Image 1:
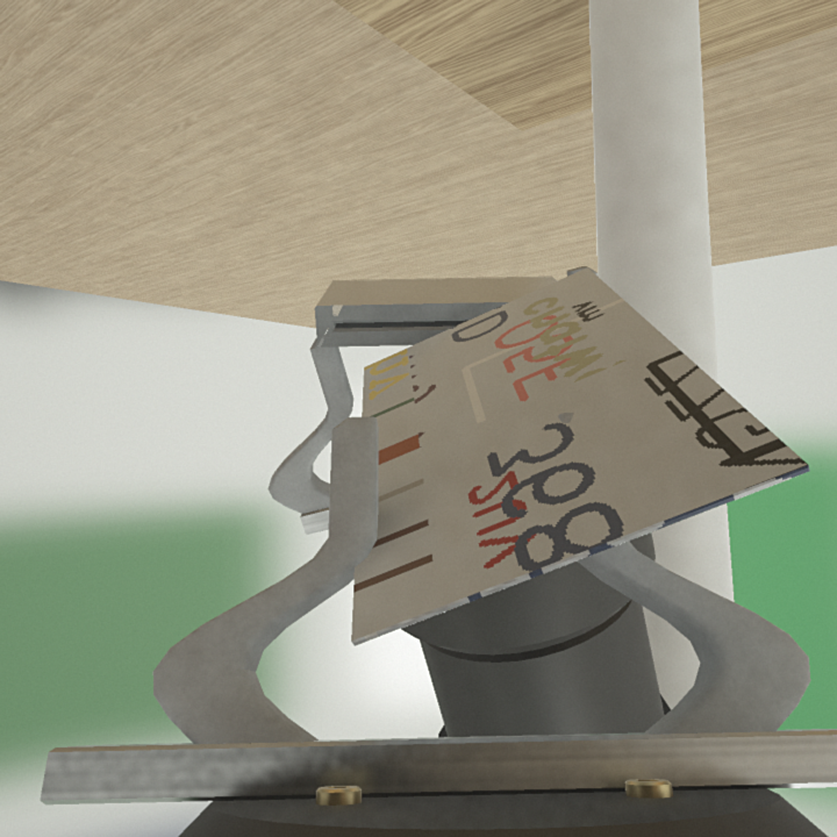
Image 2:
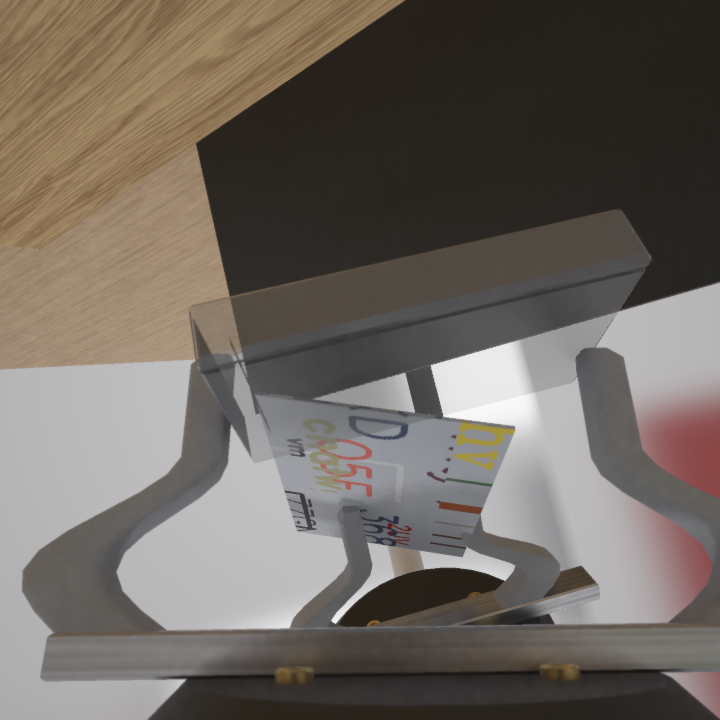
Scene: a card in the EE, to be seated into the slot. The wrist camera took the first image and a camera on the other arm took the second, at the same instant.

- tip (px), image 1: (473, 320)
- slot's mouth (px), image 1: (449, 324)
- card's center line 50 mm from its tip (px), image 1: (513, 418)
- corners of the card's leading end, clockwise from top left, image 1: (369, 364), (581, 269), (582, 273), (371, 367)
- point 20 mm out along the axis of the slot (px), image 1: (455, 345)
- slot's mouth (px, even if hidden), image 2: (410, 398)
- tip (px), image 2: (382, 409)
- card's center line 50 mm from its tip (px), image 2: (379, 501)
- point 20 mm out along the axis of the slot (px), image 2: (406, 436)
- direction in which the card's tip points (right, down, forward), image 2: [-0.02, -0.57, -0.82]
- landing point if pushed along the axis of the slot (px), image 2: (382, 392)
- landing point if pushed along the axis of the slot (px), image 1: (470, 312)
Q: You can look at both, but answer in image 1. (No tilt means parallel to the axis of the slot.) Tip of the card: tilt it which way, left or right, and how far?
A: 2° to the right
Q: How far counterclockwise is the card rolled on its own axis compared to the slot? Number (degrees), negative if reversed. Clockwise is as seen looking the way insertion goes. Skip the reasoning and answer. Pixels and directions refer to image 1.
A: +24
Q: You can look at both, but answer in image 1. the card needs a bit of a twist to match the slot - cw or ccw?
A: cw
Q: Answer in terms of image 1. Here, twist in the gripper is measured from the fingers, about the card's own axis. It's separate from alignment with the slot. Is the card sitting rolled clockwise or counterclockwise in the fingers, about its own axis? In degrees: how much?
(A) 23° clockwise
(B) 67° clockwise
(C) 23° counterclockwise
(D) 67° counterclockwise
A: C
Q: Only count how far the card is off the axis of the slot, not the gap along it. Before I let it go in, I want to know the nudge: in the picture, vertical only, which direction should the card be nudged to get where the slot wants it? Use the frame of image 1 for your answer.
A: Down
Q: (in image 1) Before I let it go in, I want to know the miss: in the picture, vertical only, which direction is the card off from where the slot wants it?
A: Up
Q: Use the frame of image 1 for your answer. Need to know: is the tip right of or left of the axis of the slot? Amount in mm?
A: right, 4.8 mm
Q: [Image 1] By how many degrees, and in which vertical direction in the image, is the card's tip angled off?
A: 6° up
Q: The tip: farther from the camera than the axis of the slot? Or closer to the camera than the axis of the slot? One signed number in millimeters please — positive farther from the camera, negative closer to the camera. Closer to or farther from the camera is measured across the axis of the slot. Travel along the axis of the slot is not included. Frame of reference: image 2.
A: +0.9
